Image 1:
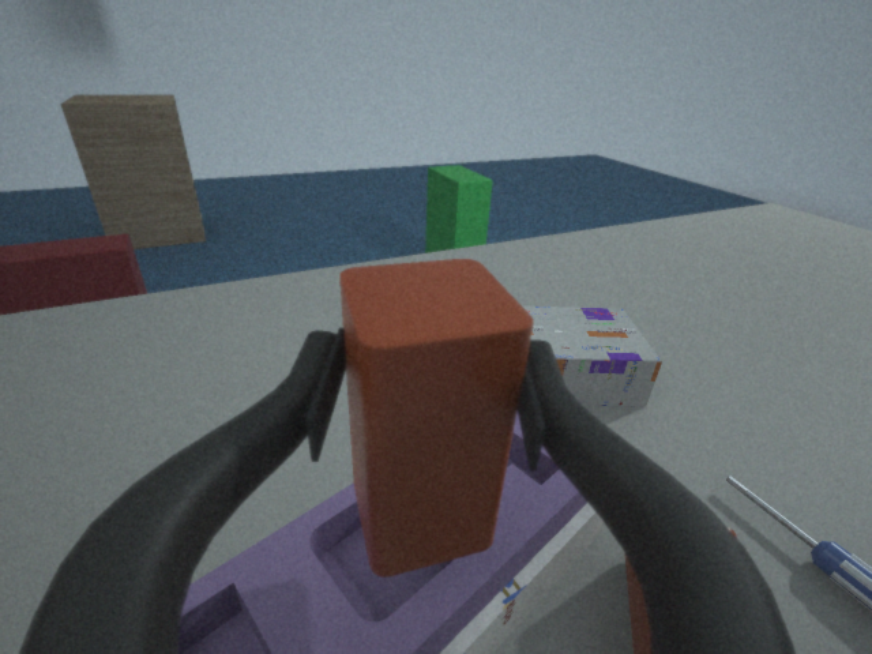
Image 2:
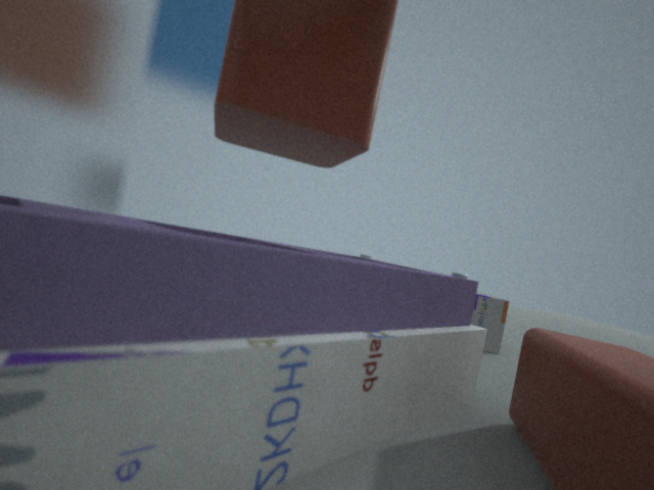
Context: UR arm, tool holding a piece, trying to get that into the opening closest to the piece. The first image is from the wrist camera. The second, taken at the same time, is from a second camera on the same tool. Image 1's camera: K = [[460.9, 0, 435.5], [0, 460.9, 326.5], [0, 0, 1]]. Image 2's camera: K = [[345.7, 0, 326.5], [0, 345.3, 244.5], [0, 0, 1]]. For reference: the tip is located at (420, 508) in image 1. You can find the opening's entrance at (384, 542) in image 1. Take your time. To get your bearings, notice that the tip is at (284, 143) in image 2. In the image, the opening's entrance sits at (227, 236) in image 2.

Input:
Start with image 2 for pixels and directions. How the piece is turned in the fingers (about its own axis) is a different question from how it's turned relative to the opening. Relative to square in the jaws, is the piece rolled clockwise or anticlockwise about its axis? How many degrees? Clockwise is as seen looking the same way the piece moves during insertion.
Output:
18.0° anticlockwise
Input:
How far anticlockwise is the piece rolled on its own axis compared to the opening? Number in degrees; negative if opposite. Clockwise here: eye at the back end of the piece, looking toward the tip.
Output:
-25.2
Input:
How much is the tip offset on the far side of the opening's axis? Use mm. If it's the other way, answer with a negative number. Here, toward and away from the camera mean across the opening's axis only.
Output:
-9.1
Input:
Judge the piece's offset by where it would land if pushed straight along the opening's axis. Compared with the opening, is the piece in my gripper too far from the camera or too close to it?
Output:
It's too close to the camera.
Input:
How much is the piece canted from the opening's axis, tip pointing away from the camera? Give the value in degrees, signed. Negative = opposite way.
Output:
+0.4
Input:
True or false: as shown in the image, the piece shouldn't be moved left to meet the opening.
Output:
False
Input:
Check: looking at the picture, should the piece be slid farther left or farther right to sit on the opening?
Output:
Farther left
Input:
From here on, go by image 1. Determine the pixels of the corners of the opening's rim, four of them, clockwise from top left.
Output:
(302, 537), (394, 476), (467, 547), (370, 632)
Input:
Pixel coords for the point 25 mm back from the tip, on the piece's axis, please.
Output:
(422, 449)
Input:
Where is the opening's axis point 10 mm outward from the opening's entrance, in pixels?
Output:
(384, 524)
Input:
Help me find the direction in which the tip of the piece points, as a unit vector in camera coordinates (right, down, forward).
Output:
[-0.05, 0.85, 0.52]
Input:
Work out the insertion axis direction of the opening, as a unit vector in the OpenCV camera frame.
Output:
[-0.04, 0.85, 0.52]
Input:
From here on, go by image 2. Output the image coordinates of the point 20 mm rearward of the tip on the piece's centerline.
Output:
(299, 67)
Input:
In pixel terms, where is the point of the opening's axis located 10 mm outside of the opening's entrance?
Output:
(234, 201)
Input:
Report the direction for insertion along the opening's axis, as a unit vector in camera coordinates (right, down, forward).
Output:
[-0.19, 0.98, 0.00]
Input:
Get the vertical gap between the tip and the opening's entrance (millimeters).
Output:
27.2
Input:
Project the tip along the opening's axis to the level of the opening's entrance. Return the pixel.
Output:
(265, 244)
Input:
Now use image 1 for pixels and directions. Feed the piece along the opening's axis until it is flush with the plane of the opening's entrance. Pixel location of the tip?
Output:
(418, 562)
